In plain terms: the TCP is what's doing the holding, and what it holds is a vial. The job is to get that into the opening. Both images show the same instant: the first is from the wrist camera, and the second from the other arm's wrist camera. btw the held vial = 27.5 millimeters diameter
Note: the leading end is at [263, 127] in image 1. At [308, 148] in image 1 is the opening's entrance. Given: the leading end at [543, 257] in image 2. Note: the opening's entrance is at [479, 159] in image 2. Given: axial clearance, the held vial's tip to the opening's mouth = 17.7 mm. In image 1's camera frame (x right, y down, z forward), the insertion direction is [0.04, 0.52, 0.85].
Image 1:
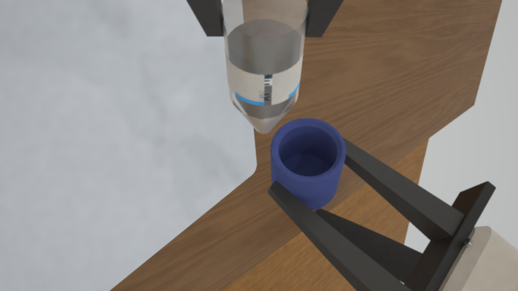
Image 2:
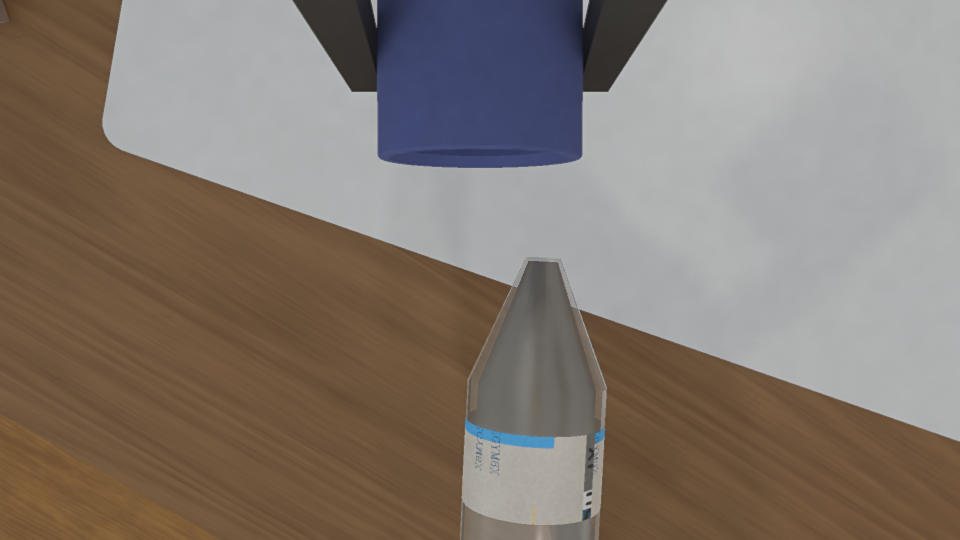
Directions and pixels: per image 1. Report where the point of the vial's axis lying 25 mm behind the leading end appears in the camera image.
[263, 90]
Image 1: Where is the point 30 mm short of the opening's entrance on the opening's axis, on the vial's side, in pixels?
[312, 110]
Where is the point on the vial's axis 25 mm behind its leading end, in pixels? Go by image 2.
[536, 383]
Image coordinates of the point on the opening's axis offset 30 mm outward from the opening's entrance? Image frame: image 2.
[479, 328]
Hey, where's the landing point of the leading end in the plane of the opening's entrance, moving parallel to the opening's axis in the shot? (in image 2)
[543, 167]
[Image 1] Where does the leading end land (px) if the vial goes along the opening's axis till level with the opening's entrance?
[264, 148]
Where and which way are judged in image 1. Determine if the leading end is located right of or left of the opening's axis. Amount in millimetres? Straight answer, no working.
20.7 mm left
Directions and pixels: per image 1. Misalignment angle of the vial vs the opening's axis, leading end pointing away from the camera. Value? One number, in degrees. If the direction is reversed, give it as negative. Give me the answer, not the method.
-2.1
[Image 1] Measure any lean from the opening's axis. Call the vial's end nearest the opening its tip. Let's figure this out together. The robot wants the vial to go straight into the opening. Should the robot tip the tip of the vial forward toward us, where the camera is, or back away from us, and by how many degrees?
Back away from us, 2.1 degrees.
